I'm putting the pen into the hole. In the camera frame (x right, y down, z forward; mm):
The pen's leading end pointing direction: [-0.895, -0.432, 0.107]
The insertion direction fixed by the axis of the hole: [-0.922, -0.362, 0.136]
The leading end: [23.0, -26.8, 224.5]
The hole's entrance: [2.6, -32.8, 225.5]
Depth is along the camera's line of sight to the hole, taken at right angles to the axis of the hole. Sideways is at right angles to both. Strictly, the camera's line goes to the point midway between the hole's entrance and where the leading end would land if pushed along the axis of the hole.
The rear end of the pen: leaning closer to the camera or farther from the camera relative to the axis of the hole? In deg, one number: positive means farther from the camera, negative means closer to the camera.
+1
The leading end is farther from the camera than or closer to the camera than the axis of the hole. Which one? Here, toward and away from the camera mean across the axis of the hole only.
Farther
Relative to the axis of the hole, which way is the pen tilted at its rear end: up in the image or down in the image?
Down
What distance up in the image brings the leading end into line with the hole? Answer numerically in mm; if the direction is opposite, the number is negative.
-2
